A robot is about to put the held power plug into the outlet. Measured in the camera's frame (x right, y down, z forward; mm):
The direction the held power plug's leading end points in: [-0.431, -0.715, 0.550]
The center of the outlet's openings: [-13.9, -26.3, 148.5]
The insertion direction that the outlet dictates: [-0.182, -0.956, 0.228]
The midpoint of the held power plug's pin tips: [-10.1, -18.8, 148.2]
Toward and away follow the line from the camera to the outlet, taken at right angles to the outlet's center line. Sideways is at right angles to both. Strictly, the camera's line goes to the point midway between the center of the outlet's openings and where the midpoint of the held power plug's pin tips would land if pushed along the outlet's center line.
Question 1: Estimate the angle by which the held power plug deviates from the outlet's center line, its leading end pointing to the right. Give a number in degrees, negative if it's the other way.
-16
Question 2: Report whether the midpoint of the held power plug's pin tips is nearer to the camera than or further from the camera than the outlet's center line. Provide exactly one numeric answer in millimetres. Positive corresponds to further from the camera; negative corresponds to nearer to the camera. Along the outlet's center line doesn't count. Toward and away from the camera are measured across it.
1.5
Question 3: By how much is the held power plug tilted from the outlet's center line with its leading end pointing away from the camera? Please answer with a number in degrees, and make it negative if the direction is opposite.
23
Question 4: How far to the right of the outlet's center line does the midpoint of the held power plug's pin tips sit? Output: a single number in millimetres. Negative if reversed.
2.4
